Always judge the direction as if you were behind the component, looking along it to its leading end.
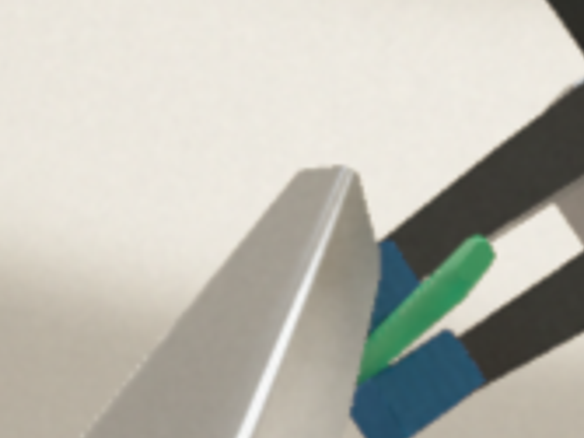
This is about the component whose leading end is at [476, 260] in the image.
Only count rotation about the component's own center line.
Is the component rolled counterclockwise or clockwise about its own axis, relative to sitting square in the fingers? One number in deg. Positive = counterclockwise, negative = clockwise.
-17
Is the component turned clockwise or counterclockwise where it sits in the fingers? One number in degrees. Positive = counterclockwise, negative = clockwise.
-17
